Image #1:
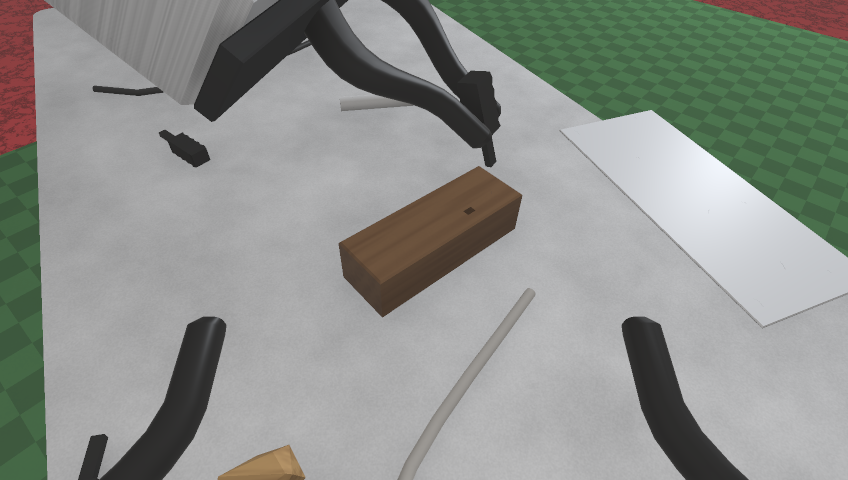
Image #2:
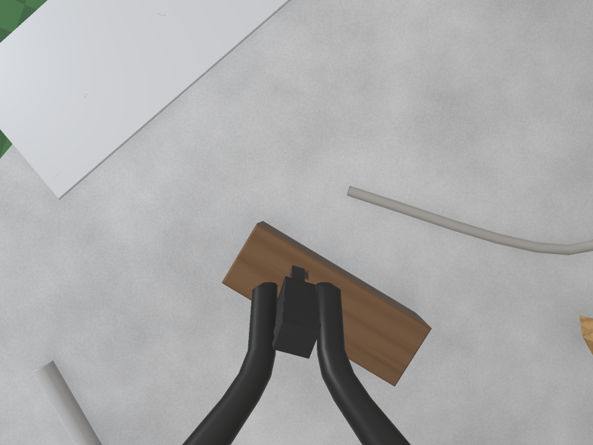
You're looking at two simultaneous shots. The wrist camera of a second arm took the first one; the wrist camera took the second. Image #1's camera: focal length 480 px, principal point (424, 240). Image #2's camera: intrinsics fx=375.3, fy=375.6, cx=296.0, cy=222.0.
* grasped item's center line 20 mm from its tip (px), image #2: (296, 303)
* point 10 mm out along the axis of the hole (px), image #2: (305, 279)
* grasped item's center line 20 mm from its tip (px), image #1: (481, 118)
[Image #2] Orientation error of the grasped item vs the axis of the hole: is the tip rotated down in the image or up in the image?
up
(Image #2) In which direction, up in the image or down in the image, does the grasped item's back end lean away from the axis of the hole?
down
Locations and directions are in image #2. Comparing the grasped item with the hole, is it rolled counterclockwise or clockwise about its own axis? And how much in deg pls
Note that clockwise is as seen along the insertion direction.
13° counterclockwise
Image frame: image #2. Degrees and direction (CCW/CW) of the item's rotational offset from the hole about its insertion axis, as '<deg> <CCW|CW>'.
13 CCW
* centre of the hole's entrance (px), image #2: (305, 274)
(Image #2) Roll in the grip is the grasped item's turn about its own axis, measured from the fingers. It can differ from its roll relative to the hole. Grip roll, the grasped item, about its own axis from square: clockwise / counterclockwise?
clockwise
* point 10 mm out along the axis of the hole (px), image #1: (471, 192)
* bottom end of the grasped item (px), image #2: (297, 270)
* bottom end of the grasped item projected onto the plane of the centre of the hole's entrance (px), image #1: (483, 209)
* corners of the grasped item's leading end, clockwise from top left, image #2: (292, 264), (304, 268), (301, 275), (289, 272)
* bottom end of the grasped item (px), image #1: (491, 164)
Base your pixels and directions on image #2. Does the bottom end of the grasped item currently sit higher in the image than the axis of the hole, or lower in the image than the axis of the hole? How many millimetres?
5.6 mm higher
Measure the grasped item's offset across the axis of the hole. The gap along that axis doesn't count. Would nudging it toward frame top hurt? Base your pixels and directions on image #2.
Yes
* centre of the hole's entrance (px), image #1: (469, 210)
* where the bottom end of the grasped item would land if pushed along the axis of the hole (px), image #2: (298, 259)
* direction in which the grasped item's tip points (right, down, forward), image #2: [0.01, -0.33, 0.94]
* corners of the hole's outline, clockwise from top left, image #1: (463, 211), (470, 206), (475, 210), (468, 215)
